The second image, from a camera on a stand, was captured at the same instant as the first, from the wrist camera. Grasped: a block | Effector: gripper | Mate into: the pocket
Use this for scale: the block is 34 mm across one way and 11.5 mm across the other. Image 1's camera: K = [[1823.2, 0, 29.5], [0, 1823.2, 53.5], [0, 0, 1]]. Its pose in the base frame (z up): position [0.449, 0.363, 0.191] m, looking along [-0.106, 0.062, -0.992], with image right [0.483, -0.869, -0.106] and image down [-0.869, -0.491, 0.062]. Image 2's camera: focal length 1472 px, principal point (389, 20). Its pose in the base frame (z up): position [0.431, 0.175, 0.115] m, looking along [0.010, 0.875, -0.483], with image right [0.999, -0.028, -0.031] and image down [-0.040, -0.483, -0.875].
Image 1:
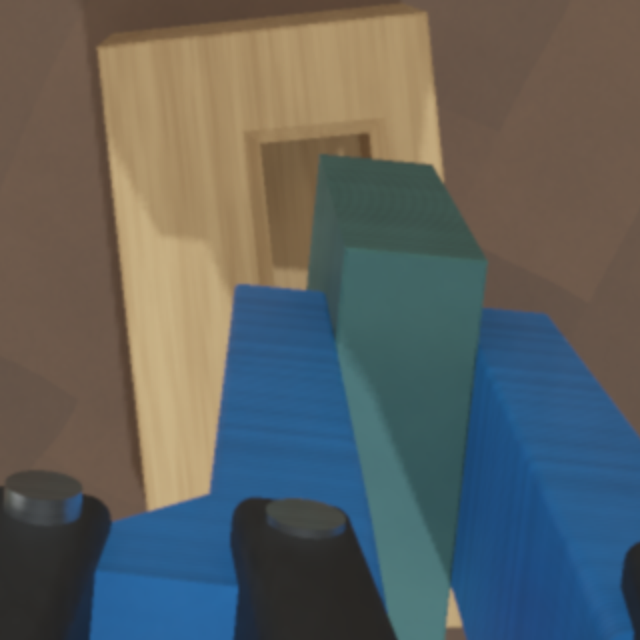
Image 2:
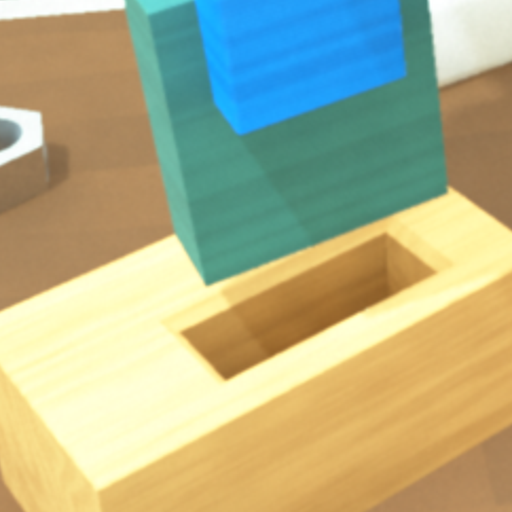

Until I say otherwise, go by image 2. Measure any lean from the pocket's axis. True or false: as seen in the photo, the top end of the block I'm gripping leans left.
True

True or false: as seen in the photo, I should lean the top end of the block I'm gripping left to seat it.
False

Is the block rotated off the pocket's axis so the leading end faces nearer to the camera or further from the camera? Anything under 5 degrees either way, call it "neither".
neither

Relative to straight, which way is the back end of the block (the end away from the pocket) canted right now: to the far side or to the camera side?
Camera side

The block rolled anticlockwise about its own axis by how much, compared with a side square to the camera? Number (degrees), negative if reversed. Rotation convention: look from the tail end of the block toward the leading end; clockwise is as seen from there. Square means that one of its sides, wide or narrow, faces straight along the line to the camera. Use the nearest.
18

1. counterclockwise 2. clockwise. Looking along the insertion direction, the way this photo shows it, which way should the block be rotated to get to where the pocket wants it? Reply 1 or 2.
1

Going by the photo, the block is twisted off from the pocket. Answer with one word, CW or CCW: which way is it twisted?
CW

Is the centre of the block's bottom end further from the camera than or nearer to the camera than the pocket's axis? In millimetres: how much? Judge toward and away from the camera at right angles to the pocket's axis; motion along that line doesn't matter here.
nearer, 1.9 mm

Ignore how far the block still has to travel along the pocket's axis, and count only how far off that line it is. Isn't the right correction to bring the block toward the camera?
No
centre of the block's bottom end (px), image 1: (359, 317)
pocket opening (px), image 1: (330, 292)
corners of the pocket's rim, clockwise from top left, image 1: (260, 145), (370, 134), (401, 440), (292, 448)
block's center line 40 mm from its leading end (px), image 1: (394, 453)
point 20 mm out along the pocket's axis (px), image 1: (342, 330)
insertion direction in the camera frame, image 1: [0.11, -0.06, 0.99]
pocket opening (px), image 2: (310, 291)
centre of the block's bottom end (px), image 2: (313, 216)
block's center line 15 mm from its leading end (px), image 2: (298, 123)
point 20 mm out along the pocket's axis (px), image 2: (301, 170)
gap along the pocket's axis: 13.9 mm
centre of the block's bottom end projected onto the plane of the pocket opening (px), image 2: (318, 300)
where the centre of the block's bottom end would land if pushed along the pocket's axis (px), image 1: (350, 291)
